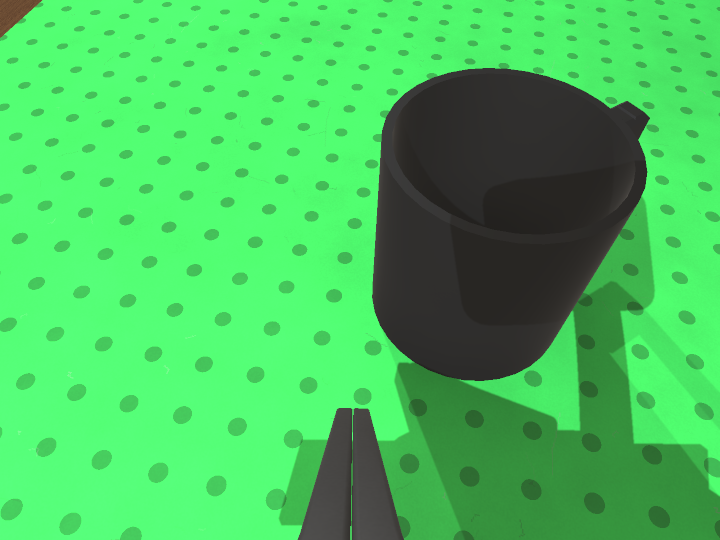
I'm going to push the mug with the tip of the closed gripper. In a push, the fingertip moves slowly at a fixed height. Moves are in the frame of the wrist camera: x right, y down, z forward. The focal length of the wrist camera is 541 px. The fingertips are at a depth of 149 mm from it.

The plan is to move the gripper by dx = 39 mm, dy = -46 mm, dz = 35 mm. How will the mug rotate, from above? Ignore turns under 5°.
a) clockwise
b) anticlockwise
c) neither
c

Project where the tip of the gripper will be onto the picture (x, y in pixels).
(469, 252)

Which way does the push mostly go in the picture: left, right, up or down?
up

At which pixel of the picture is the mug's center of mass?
(492, 237)
